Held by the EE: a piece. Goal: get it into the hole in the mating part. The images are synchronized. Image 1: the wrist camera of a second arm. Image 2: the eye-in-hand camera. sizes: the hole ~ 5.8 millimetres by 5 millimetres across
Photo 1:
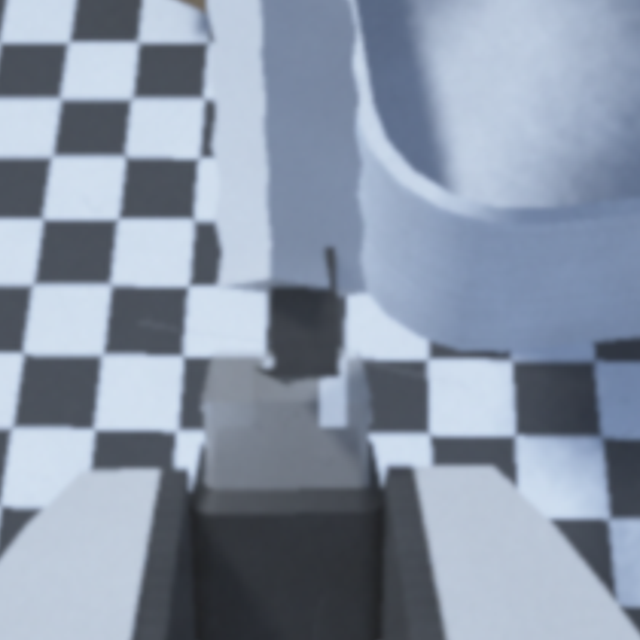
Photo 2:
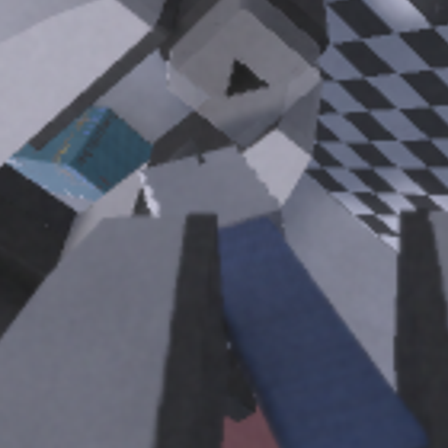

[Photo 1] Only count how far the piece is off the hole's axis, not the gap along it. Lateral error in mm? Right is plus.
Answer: 1.0 mm
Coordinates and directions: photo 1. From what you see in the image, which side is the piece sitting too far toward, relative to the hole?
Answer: The right
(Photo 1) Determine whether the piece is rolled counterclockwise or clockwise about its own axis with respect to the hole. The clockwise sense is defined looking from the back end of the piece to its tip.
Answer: Clockwise
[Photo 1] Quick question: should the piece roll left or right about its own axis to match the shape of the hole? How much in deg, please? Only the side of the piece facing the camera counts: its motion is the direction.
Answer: 38° right
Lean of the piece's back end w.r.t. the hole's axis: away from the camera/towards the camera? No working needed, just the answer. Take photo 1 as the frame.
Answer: Away
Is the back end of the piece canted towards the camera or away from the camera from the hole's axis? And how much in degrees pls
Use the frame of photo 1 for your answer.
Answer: 21° away
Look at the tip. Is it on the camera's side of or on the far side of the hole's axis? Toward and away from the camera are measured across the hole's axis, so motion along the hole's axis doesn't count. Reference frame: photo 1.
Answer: Camera's side
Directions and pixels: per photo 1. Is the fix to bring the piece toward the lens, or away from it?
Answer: Away from the lens, 11.9 mm.
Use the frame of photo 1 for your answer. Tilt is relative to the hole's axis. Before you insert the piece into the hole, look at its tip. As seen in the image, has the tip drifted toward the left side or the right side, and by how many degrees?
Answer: The right side, 2 degrees
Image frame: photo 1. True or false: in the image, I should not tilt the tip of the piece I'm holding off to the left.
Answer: False
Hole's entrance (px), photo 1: [286, 373]
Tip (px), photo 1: [299, 379]
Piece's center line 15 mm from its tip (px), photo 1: [291, 175]
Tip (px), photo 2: [183, 160]
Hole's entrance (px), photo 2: [243, 80]
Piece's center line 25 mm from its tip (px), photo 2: [223, 229]
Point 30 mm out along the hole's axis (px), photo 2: [240, 232]
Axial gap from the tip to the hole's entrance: 3.4 mm
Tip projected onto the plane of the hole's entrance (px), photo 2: [184, 145]
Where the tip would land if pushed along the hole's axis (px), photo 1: [299, 422]
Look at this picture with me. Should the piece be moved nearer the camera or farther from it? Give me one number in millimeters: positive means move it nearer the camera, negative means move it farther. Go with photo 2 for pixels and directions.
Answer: +9.9 mm
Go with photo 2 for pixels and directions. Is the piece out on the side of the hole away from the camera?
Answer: Yes
